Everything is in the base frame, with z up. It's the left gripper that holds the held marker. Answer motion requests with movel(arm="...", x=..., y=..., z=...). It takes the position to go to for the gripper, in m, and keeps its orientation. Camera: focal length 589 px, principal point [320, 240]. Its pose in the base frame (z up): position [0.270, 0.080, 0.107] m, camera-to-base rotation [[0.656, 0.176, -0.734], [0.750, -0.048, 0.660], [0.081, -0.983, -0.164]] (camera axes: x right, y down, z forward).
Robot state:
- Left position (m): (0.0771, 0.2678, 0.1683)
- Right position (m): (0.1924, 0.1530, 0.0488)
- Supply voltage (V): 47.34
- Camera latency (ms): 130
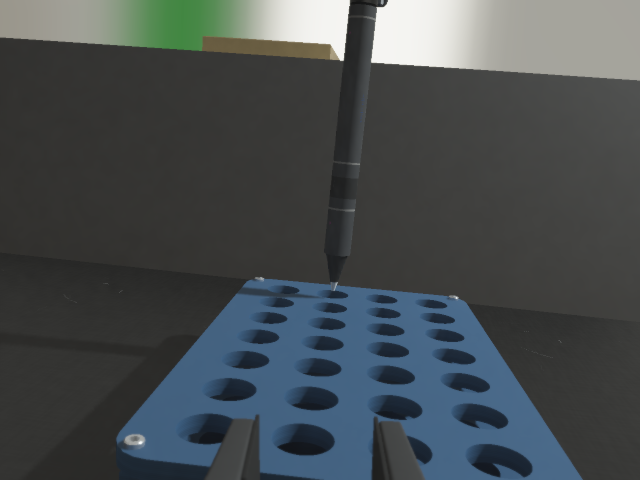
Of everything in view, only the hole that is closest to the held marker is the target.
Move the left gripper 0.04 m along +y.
movel(arm="left", x=0.0771, y=0.3078, z=0.1683)
